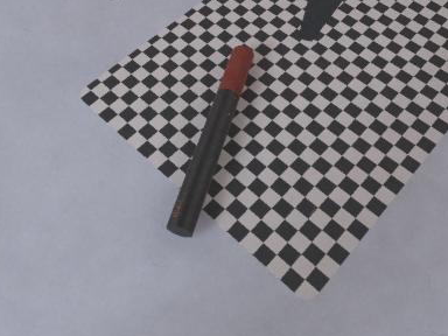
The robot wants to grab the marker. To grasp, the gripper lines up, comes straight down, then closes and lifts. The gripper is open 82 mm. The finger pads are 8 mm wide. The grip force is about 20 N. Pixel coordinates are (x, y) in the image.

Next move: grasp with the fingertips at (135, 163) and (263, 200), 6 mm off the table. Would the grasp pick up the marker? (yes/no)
yes
